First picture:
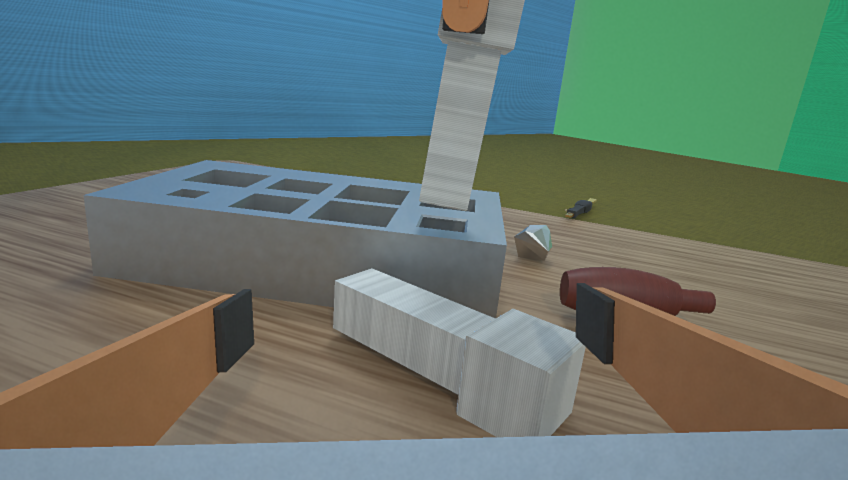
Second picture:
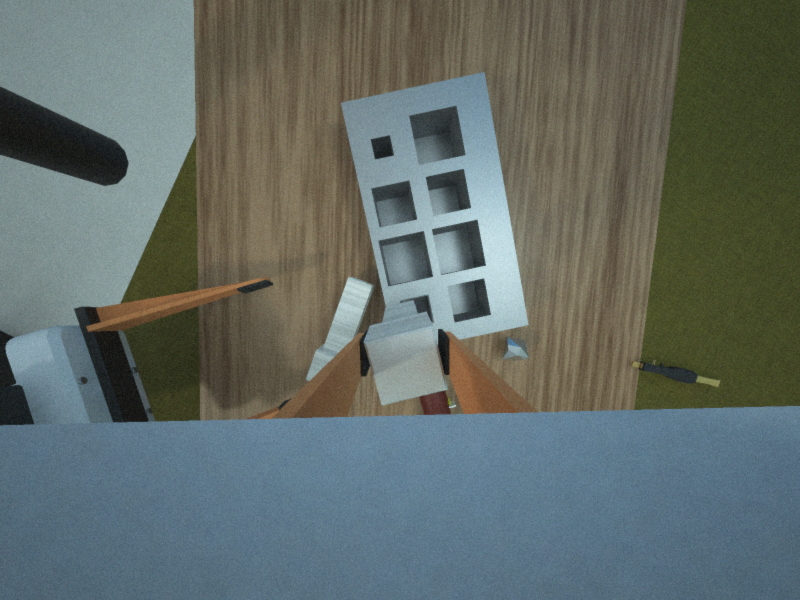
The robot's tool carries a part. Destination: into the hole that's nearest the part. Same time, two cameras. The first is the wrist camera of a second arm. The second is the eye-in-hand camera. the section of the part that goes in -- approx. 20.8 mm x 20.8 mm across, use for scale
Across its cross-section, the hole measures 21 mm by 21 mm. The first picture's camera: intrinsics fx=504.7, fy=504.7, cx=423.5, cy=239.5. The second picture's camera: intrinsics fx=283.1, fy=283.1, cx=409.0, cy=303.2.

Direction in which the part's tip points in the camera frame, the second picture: [-0.04, -0.18, 0.98]
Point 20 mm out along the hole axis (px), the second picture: (418, 315)
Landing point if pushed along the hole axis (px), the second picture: (403, 314)
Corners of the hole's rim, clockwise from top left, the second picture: (401, 301), (427, 295), (432, 321), (406, 327)
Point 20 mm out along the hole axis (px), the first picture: (447, 181)
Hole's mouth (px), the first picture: (443, 222)
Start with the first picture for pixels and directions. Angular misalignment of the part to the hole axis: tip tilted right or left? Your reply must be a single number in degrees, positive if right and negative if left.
-5
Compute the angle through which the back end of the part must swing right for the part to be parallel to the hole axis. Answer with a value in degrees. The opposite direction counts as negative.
-5
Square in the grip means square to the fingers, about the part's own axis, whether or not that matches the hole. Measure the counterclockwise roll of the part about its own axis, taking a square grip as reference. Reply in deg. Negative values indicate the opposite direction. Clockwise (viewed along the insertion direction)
13
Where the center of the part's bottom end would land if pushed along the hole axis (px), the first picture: (440, 229)
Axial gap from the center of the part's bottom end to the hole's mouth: 13.1 mm
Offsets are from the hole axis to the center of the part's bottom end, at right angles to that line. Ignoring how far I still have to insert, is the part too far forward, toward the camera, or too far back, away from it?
It's too far forward.
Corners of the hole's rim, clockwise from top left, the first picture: (423, 214), (465, 219), (464, 231), (418, 226)
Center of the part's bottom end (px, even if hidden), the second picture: (403, 316)
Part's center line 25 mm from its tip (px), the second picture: (403, 325)
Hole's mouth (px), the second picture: (417, 311)
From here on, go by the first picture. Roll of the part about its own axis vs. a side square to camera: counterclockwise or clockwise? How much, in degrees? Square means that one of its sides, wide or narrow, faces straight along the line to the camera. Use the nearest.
0°
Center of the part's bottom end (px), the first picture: (443, 201)
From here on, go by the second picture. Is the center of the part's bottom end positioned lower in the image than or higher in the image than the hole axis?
Lower
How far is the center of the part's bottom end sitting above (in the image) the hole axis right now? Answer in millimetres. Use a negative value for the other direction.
-2.1
